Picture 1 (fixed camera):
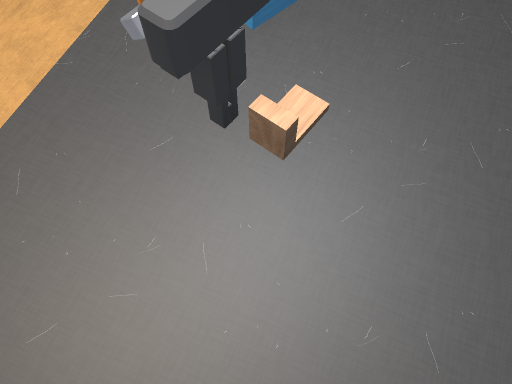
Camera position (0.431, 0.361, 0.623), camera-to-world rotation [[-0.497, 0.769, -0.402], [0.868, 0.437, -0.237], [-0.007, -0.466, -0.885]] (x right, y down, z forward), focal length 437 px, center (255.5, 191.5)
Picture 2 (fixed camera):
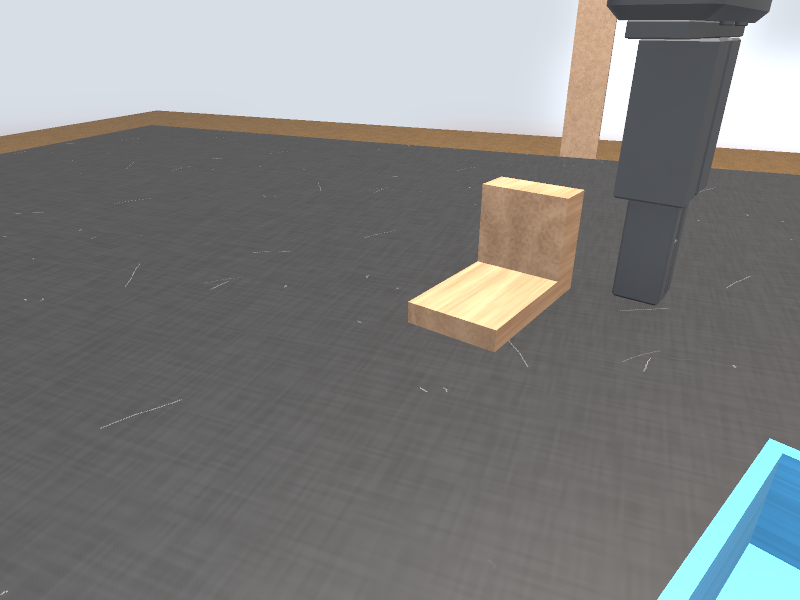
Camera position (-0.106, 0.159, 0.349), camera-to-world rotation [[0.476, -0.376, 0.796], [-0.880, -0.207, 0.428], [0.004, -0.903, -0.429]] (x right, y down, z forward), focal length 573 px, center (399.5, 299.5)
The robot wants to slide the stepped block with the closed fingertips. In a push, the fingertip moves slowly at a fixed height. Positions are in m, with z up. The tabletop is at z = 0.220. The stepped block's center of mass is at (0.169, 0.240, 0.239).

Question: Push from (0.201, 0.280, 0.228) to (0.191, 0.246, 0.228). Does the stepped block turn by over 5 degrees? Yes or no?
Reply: Yes
